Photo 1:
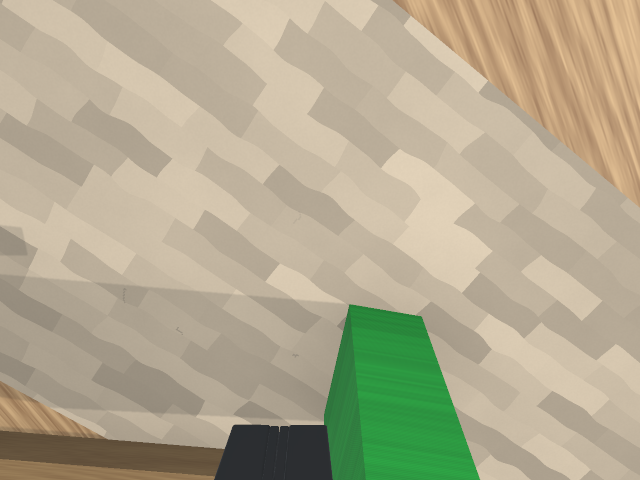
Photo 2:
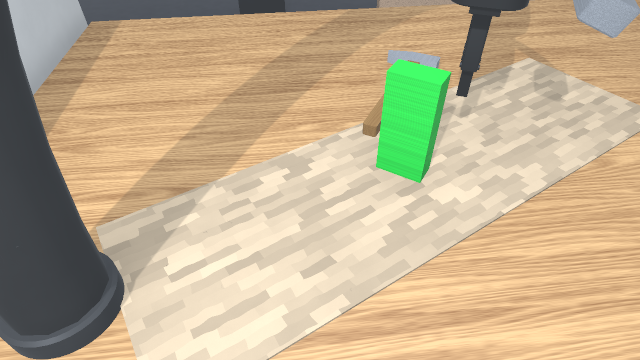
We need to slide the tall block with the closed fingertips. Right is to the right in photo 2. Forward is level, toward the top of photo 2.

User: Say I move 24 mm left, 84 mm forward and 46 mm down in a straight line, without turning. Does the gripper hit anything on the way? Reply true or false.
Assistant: false
